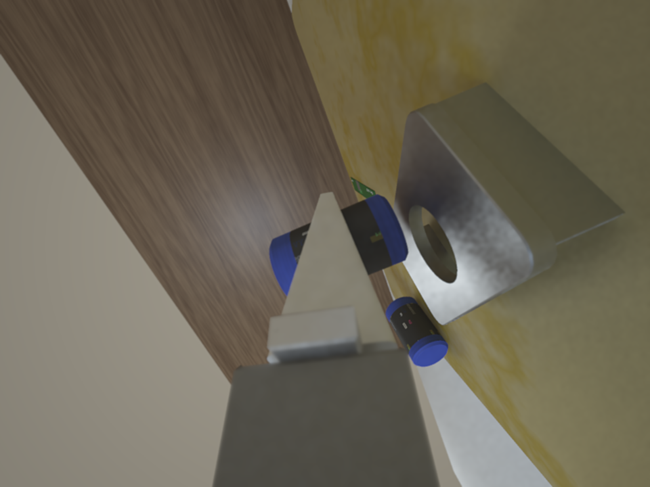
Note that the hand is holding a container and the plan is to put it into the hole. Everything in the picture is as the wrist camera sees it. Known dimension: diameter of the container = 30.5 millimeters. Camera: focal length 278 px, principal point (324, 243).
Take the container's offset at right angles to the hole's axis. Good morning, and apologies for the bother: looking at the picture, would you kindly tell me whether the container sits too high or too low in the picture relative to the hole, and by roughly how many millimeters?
Too high, by 13 mm
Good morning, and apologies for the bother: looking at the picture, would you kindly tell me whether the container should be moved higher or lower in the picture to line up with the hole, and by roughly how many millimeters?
Lower, by 13 mm
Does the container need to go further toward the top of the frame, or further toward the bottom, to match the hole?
Further toward the bottom
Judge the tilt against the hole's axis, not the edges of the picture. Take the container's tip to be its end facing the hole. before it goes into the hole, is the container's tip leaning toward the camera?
yes
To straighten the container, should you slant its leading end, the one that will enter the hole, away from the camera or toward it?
away
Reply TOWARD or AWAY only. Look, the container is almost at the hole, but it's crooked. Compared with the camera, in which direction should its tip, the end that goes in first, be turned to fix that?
AWAY
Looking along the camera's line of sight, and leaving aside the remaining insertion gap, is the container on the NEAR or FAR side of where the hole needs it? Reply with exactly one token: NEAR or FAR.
FAR
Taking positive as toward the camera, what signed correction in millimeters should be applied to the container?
+11 mm
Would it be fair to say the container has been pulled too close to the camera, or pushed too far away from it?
pushed
